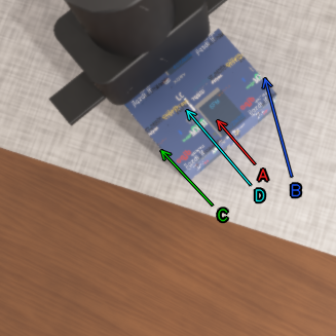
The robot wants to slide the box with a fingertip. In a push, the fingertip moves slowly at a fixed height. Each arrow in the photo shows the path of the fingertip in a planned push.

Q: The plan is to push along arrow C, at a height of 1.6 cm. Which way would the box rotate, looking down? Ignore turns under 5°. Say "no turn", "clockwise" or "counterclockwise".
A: clockwise
